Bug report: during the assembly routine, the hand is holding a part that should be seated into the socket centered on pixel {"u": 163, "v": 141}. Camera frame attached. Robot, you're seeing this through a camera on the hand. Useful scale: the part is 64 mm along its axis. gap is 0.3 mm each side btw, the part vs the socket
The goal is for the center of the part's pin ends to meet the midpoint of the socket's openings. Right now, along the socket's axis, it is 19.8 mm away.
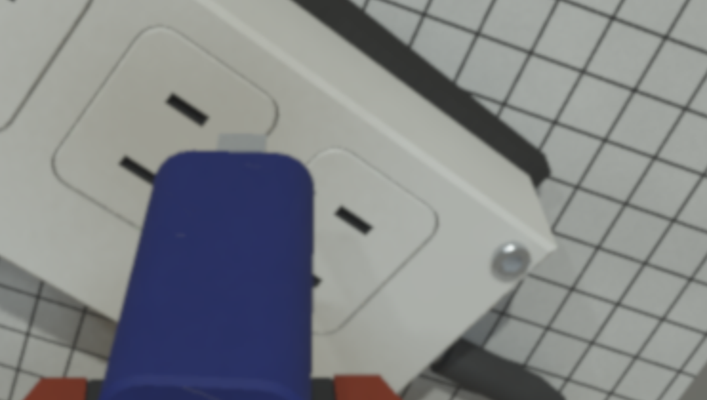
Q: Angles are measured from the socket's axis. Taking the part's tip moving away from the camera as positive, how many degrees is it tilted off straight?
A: 3°
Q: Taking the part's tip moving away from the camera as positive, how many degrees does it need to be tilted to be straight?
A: -3°
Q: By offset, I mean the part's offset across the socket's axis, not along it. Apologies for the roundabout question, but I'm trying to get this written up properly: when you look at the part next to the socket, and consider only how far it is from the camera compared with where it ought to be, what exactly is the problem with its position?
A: It's too close to the camera
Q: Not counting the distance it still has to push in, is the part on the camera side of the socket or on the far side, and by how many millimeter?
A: On the camera side, 4.9 mm.
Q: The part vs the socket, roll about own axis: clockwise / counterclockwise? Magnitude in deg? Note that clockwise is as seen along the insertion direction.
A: counterclockwise, 36°
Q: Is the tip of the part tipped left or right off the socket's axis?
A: right
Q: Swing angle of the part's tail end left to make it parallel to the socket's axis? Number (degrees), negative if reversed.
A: -4
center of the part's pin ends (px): (242, 181)
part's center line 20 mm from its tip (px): (233, 256)
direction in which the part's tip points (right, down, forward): [0.08, -0.62, 0.78]
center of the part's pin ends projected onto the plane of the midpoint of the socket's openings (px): (240, 113)
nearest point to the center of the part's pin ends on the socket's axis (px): (157, 209)
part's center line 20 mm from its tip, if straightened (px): (244, 263)
